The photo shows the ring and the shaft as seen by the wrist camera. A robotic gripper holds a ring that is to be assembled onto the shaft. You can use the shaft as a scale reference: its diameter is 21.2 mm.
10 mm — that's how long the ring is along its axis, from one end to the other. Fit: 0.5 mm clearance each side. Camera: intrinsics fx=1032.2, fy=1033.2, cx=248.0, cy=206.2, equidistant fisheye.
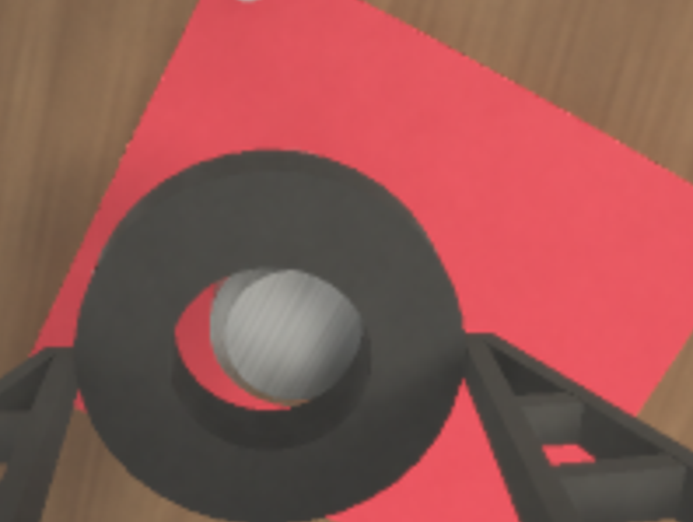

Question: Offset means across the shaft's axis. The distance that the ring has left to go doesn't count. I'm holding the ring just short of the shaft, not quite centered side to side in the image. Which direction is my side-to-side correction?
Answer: Rightward.
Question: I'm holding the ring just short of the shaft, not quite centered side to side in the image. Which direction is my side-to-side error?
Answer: Leftward.
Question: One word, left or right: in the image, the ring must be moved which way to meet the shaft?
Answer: right
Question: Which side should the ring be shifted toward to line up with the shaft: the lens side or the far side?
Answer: the far side
